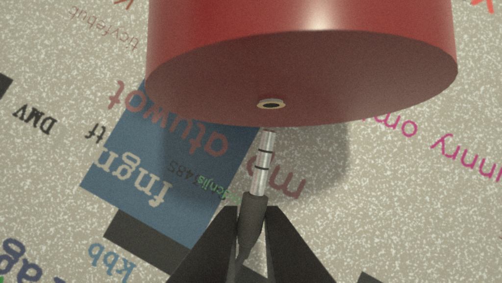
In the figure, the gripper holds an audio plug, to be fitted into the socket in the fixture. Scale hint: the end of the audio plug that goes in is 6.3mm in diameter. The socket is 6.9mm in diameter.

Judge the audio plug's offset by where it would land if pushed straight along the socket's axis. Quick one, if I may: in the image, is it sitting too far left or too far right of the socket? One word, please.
left
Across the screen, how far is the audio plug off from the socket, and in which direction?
0.7 mm to the left
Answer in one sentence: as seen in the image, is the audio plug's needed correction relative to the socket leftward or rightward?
Its needed correction is rightward.
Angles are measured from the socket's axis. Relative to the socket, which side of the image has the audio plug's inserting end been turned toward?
Right
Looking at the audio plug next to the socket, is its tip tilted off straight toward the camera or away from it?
Its tip is tilted off toward the camera.
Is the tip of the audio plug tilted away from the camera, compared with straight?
No
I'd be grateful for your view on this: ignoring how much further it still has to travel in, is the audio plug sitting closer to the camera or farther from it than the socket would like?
farther
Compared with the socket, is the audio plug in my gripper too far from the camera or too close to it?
It's too far from the camera.
